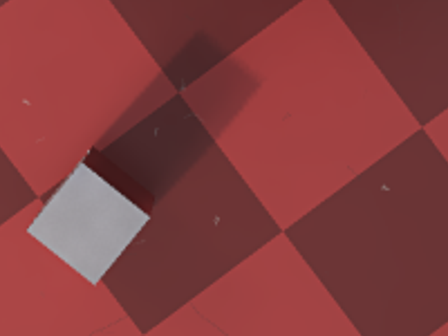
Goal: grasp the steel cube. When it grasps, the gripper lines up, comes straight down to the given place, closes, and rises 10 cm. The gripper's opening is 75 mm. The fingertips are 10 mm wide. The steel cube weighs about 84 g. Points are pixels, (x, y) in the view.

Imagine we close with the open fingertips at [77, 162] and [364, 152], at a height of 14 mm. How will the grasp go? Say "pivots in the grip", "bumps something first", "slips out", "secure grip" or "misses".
bumps something first
